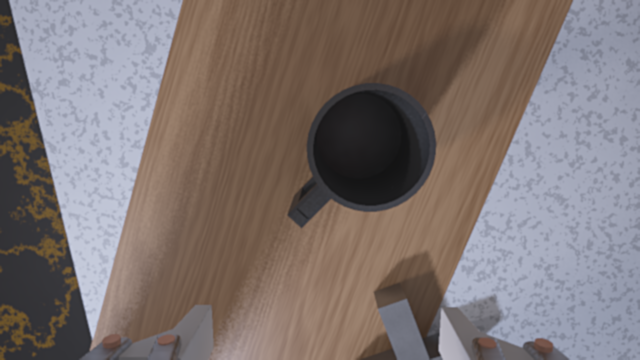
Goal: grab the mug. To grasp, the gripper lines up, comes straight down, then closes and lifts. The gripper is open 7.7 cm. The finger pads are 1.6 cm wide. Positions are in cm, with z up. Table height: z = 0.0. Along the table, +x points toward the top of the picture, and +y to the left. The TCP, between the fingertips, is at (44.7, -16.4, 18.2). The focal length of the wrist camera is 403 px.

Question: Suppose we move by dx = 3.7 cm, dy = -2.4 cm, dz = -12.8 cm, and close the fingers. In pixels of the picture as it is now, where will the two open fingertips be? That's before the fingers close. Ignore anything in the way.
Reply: (304, 163) and (426, 164)

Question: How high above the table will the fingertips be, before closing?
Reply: 5.4 cm

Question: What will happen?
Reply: It's held firmly, and lifts cleanly.
